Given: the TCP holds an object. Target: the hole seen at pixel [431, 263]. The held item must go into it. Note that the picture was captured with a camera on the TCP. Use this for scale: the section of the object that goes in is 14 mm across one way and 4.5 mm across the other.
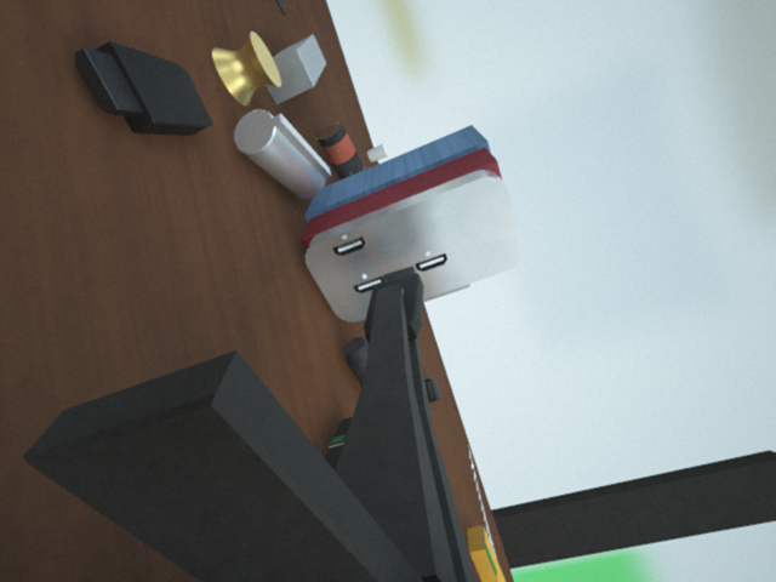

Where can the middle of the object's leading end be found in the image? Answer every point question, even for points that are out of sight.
(399, 274)
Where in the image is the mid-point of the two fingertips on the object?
(395, 299)
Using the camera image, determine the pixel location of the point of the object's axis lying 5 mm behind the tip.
(399, 280)
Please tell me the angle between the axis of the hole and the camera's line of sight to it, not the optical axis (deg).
29 degrees
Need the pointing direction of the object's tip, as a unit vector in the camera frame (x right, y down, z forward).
[0.10, -0.57, 0.82]
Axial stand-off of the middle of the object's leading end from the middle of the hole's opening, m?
0.0093 m
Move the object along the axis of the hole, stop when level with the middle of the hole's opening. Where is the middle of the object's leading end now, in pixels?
(399, 264)
